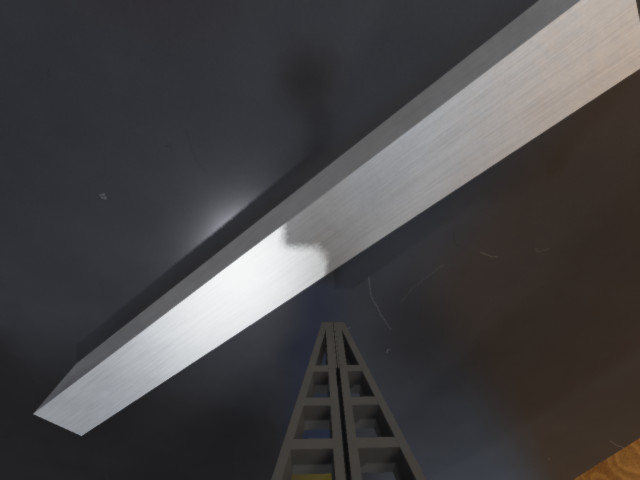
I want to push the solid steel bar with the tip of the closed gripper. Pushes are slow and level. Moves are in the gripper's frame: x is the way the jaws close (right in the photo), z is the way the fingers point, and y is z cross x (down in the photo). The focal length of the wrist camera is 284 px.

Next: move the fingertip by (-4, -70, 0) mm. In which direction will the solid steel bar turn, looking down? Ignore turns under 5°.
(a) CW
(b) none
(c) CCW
c

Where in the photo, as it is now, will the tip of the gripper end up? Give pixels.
(328, 181)

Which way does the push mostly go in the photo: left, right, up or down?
up

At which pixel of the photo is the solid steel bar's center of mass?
(257, 268)

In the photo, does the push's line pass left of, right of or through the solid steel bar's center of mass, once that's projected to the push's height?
Right of it

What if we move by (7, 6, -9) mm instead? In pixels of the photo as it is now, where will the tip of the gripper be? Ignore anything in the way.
(349, 356)

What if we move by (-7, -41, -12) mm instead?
(318, 273)

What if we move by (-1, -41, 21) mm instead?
(330, 230)
